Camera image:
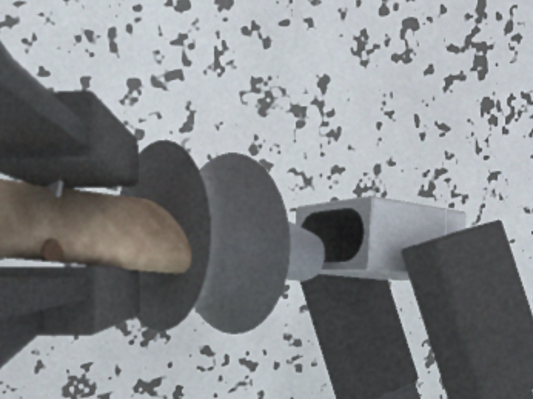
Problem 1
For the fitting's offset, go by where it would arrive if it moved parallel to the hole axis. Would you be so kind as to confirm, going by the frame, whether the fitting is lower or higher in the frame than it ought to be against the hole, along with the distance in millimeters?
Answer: Lower, 4 mm

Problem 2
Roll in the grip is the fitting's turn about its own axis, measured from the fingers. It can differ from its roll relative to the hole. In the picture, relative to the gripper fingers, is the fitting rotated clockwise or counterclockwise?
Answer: It's rotated clockwise.

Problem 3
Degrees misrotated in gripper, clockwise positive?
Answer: +20°

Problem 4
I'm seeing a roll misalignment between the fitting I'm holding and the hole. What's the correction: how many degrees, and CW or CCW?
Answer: 20° CCW

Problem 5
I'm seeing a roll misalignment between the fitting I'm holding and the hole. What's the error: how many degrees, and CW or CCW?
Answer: 20° CW

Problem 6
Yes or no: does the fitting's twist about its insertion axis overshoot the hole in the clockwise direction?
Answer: Yes

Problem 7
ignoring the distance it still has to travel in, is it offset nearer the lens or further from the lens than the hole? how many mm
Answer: further from the lens, 7 mm

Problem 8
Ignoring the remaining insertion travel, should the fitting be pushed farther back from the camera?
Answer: No.

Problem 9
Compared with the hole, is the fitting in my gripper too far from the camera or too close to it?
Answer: It's too far from the camera.
